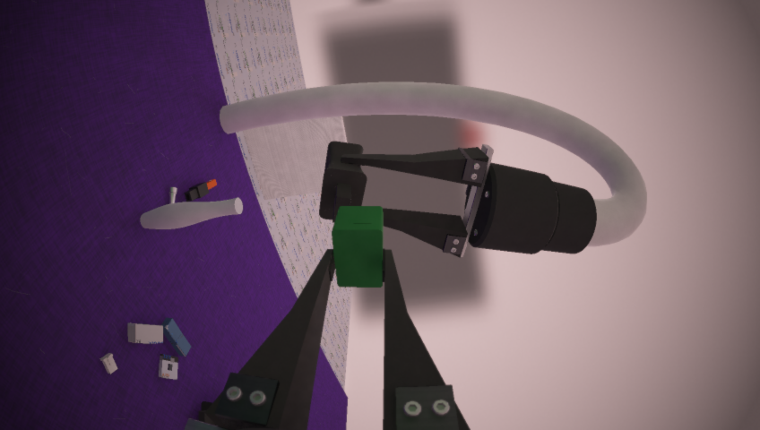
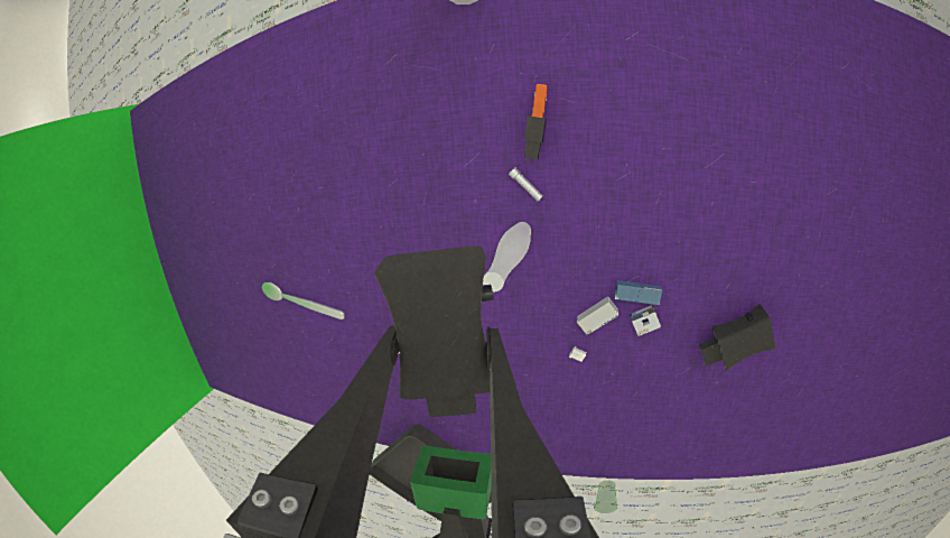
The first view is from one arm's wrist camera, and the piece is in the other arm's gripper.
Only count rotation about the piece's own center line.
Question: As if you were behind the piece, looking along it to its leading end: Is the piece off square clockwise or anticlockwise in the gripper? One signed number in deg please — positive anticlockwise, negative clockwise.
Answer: 3
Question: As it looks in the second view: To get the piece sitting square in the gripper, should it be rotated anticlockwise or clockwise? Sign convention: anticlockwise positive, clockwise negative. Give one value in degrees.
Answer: -3
